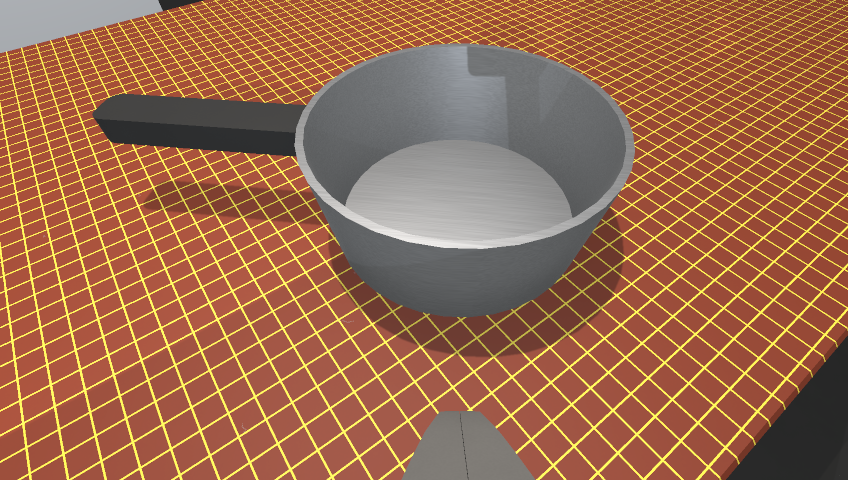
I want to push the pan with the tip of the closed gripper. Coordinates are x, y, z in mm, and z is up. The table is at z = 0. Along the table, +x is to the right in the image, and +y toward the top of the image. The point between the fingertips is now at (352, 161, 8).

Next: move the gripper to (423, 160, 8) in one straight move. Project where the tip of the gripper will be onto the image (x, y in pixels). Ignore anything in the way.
(654, 417)

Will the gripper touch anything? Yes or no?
No
